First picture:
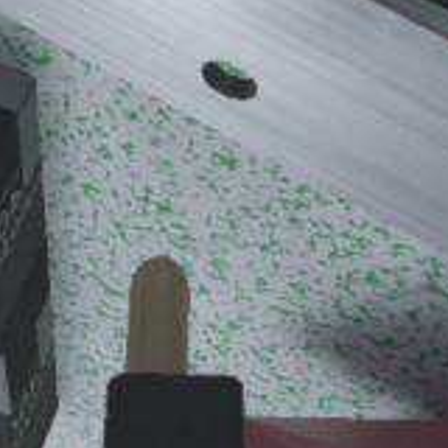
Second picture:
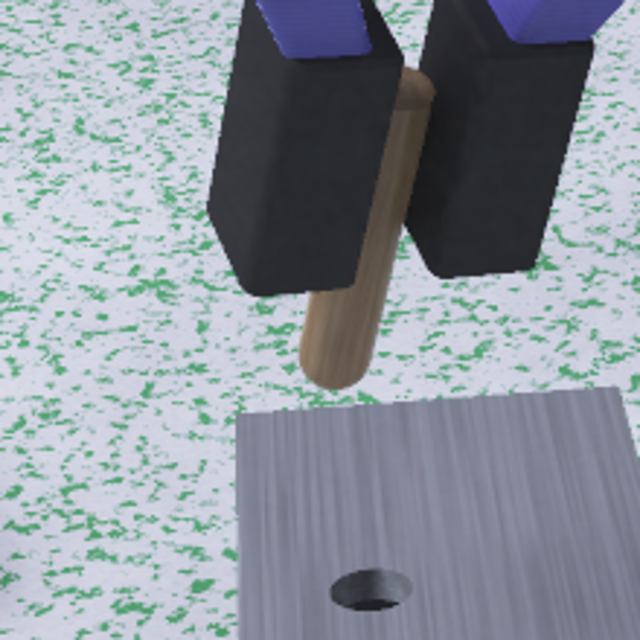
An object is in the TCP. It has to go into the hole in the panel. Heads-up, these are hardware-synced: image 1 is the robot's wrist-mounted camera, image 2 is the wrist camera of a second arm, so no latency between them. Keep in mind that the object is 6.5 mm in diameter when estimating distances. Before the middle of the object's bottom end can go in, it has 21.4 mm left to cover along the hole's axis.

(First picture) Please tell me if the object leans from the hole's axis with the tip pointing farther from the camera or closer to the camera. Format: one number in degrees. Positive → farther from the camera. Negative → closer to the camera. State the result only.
+11
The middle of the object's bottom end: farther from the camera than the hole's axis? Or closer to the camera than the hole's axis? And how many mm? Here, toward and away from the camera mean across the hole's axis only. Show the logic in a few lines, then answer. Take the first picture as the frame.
The first picture: tip at (160, 260), hole at (229, 80)
The second picture: tip at (328, 380), hole at (371, 589)
Let g be the gap along the axis, d the offset away from the first picture's camera, and s the offset to the right in the first picture
s ≈ -0.2 mm
In the first picture it looks 19.6 mm out along the axis: 0.86 g + 0.52 d = 19.6
In the second picture it looks -2.5 mm across the axis (right is positive): -0.99 d + 0.14 s = -2.5
Solving: g = 21.3 mm, d = 2.5 mm
So: farther, 2.5 mm
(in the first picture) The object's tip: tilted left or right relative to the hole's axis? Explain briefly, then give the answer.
Tip at (160, 260)
10 mm back along its center line: (157, 360)
If it were straight, that would be at (124, 359)
The difference has a component of 31.0 px right
At about 10.13 px/mm, that's 31.0 / 10.13 = 3.1 mm
Its rear end leans asin(3.1 / 10) = 18° that way, so its tip points left
So: left
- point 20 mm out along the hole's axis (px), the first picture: (170, 239)
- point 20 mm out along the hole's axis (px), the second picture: (358, 391)
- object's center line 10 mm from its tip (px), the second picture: (348, 294)
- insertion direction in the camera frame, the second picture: [0.04, 0.91, 0.42]
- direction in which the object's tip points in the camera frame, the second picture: [-0.21, 0.75, 0.63]
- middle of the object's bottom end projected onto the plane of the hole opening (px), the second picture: (343, 592)
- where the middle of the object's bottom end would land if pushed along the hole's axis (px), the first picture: (223, 89)
